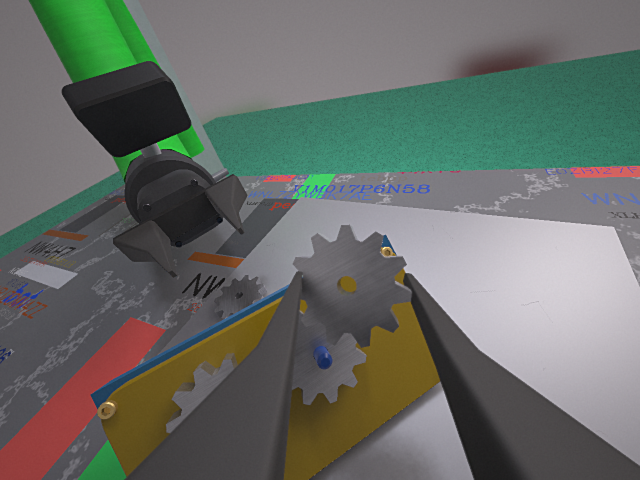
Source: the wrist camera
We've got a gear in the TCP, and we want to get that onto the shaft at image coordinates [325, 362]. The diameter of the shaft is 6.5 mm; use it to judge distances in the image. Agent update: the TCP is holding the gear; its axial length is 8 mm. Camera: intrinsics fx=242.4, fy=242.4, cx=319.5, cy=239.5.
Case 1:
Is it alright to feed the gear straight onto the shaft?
Not yet. Tilt the gear's rear end 25.0° to the right and 4.8° toward the top of the picture, pivoting on its leading end. Shift the gear 7.0 mm to the left and 32.8 mm toward the bottom of the picture. Then push it straight on.
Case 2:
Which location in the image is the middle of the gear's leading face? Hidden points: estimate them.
(349, 282)
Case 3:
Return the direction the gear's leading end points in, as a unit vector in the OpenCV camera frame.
[0.25, 0.03, 0.97]
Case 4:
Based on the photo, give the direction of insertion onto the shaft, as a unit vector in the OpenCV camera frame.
[-0.18, 0.11, 0.98]
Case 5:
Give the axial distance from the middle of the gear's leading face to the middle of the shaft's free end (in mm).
11.9 mm
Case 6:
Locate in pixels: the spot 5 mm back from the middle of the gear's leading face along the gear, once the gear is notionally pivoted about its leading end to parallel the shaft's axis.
(353, 283)
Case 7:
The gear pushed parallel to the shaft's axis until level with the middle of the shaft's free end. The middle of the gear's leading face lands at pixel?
(341, 281)
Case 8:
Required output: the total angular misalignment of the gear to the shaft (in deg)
25.5°
